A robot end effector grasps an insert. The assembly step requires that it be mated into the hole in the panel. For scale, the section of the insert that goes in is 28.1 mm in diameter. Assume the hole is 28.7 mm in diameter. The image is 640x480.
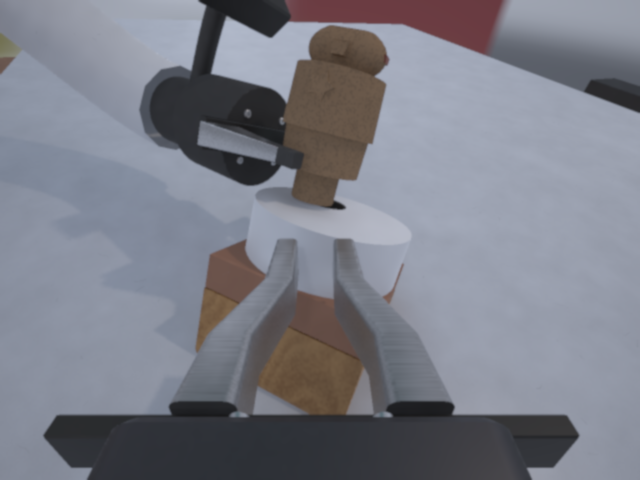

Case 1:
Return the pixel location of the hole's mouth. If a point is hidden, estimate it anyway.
(324, 202)

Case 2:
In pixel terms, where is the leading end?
(311, 199)

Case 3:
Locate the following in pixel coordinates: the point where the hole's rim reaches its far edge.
(325, 197)

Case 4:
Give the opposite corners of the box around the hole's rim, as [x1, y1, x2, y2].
[304, 195, 344, 209]

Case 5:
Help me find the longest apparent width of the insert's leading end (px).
41 px

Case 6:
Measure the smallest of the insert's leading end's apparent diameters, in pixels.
9 px

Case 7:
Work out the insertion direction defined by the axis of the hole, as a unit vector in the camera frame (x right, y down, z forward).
[-0.24, 0.91, 0.33]

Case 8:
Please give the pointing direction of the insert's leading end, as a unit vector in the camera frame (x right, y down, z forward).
[-0.24, 0.92, 0.32]

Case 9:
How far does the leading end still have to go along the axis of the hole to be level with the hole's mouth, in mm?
2.4 mm

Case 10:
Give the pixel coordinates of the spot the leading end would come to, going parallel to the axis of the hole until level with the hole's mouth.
(311, 203)

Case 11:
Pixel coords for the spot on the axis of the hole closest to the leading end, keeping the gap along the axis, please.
(325, 198)

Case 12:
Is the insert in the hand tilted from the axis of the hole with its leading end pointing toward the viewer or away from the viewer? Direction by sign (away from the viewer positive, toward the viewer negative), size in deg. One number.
-1

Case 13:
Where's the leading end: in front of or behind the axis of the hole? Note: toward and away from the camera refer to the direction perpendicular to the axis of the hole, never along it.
In front
